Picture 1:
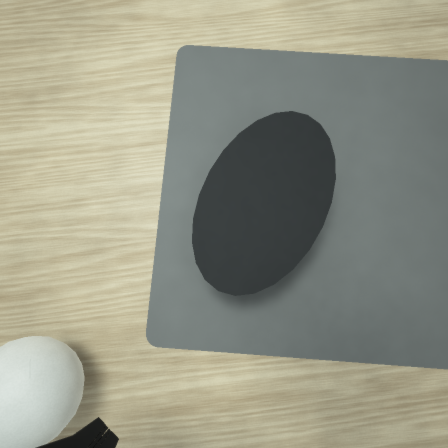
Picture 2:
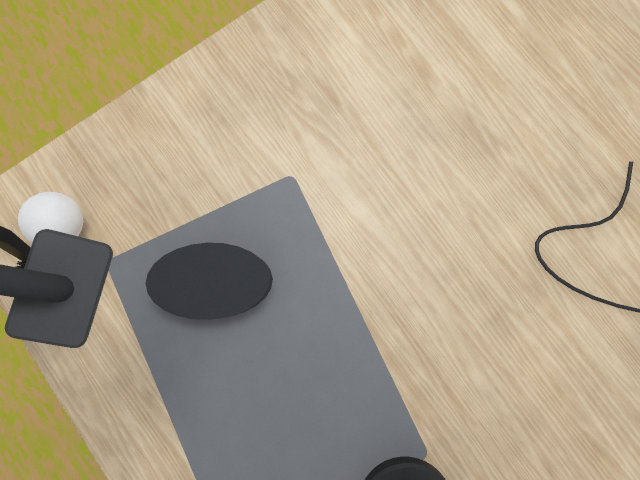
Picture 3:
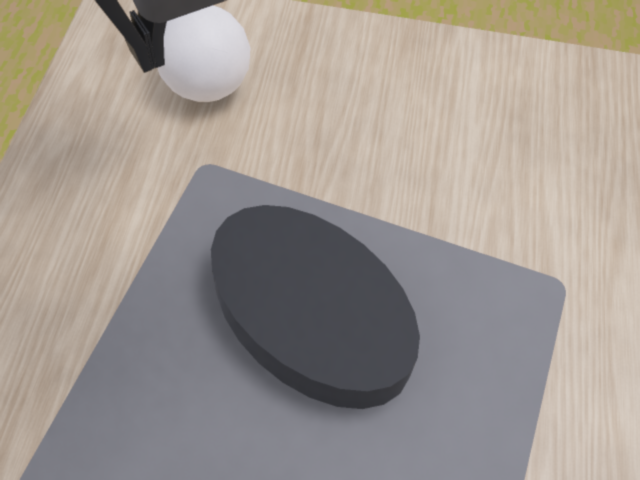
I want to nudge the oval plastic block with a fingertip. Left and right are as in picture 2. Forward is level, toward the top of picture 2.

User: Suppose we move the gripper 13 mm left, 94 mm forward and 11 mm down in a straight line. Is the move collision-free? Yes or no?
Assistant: Yes
